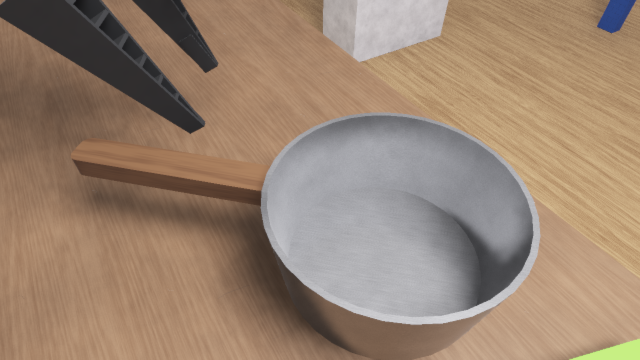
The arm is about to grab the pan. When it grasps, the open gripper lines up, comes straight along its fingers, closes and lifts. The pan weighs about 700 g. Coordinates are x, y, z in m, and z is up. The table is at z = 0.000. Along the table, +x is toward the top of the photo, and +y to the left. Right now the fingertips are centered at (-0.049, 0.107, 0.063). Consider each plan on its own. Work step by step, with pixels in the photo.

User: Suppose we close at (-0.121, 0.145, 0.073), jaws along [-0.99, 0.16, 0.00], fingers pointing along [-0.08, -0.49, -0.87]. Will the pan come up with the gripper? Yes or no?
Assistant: Open fingertips: (86, 192) and (144, 114)
Their height above the table: 0.073 m
Way in: clear.
Between the pads: nothing. They close 0.007 m short of it.
Answer: No

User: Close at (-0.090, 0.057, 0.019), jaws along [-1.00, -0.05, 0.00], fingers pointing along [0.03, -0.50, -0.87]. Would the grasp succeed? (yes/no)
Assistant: Open fingertips: (272, 144) and (269, 211)
Their height above the table: 0.019 m
Way in: a finger hits the pan at (210, 170).
Answer: no
